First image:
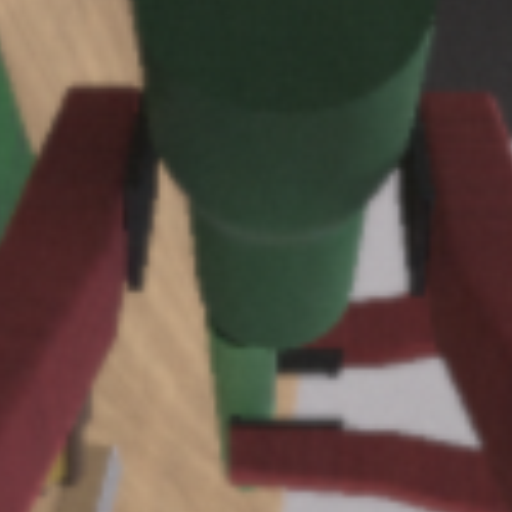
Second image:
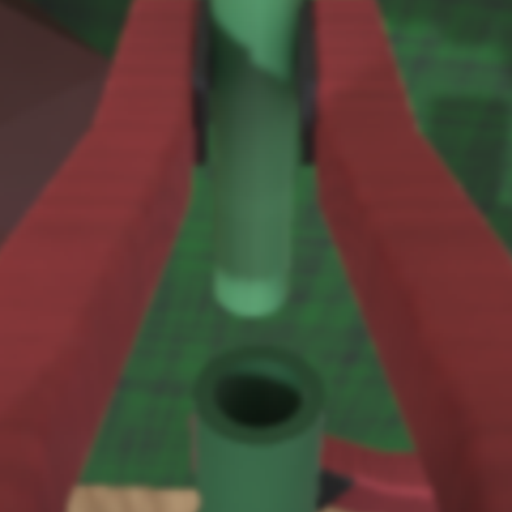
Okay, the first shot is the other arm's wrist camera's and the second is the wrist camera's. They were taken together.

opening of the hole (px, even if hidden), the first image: x=275, y=275
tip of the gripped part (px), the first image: x=241, y=312
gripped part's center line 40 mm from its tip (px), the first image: x=244, y=394
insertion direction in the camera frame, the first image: [0.00, -0.48, -0.88]
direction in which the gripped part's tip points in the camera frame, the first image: [0.00, -0.49, -0.87]
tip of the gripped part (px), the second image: x=251, y=289
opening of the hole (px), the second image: x=259, y=393
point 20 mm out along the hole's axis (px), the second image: x=260, y=299
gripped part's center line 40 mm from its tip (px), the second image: x=255, y=48
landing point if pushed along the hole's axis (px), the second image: x=250, y=371
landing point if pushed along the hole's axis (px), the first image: x=239, y=265
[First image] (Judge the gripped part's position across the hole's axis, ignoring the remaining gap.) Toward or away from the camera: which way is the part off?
Away from the camera
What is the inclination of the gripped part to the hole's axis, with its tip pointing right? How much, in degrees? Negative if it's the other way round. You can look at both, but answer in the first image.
0
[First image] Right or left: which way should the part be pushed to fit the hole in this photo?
It should be pushed to the right.
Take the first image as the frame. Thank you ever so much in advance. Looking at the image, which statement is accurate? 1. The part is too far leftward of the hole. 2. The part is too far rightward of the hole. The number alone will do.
1
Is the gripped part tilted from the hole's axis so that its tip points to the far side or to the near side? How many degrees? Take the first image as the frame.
0°
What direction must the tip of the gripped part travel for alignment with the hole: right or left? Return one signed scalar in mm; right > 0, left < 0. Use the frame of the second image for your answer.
+1
